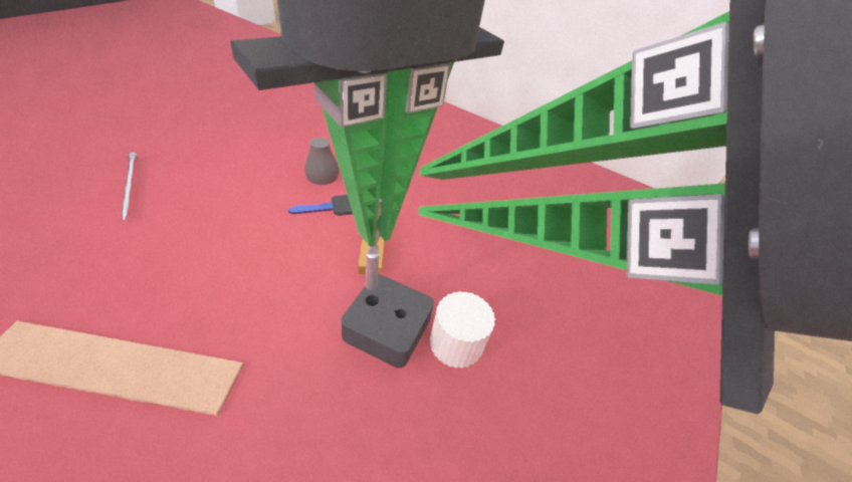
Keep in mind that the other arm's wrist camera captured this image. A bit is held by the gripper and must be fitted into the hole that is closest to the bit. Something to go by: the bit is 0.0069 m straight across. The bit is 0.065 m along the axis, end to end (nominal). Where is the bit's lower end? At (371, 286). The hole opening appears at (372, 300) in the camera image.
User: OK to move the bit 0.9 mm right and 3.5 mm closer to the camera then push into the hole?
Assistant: Yes. It's already straight, so go ahead.
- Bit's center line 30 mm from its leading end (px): (373, 251)
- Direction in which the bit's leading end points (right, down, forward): [-0.13, 0.69, 0.71]
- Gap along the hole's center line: 9.2 mm
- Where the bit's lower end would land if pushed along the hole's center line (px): (370, 295)
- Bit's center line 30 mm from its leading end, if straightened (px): (372, 251)
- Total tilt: 1 degree
